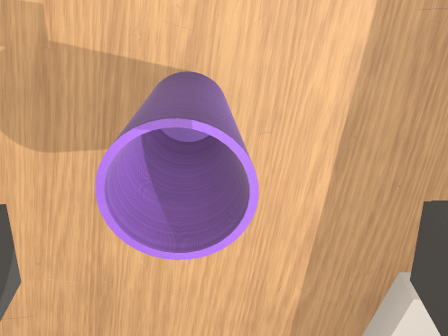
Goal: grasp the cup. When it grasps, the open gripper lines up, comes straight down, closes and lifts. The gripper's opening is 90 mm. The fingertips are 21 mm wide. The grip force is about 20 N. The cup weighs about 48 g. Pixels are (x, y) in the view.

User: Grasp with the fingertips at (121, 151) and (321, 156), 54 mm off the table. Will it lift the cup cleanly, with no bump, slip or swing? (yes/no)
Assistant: no
